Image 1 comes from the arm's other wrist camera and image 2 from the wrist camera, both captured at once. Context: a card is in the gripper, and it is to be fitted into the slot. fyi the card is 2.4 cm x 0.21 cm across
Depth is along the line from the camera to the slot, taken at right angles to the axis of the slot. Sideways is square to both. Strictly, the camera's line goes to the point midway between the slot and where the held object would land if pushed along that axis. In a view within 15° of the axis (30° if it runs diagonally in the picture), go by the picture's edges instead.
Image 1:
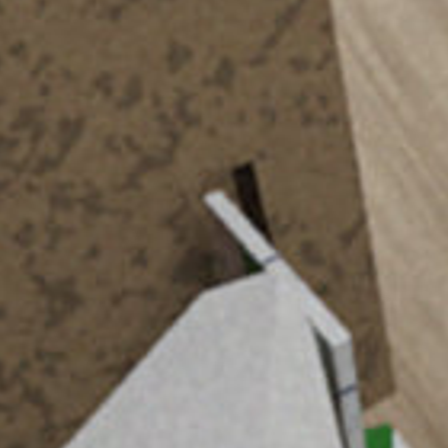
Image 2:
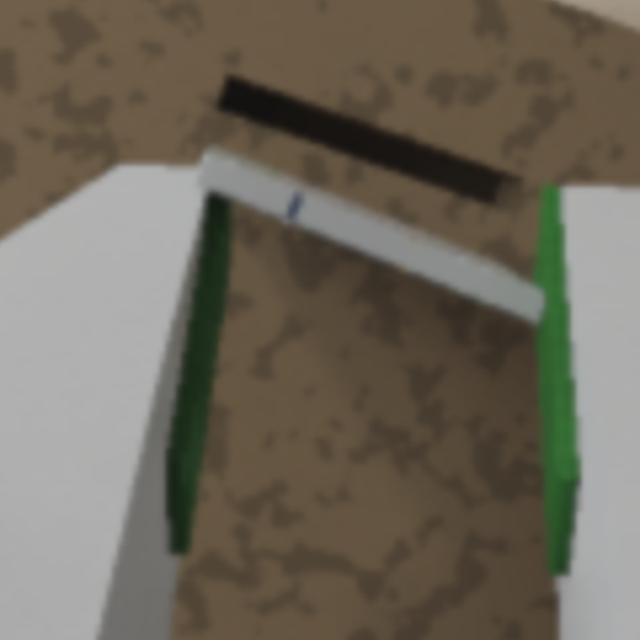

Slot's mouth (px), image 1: [261, 243]
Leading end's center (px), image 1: [228, 272]
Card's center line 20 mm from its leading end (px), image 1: [301, 362]
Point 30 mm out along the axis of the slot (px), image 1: [389, 375]
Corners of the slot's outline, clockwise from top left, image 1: [230, 169], [252, 159], [288, 310], [269, 320]
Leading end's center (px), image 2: [348, 216]
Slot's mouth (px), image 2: [370, 143]
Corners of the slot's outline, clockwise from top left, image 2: [227, 72], [525, 178], [512, 214], [214, 109]
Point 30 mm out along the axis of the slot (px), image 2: [408, 137]
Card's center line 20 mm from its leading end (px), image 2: [362, 229]
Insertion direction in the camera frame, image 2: [-0.06, -0.02, 1.00]
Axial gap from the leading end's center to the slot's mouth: 2.2 mm
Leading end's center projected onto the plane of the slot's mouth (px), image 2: [346, 215]
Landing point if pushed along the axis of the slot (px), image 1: [220, 264]

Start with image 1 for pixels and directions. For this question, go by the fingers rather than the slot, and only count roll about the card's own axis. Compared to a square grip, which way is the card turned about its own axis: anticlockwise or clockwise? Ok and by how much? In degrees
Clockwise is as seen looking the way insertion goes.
19.9 degrees clockwise

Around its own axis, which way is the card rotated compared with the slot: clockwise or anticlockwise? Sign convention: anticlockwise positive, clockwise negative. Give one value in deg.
-3.0

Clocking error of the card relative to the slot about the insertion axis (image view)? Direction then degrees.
CW 3.0 deg

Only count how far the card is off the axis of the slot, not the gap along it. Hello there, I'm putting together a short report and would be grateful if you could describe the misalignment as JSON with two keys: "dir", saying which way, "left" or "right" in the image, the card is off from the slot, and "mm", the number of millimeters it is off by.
{"dir": "left", "mm": 5.5}

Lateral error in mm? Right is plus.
-5.5 mm

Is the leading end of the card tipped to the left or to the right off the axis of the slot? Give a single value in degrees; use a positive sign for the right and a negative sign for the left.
1.6

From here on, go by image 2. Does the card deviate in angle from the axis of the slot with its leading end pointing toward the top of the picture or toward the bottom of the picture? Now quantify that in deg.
1.6 degrees up
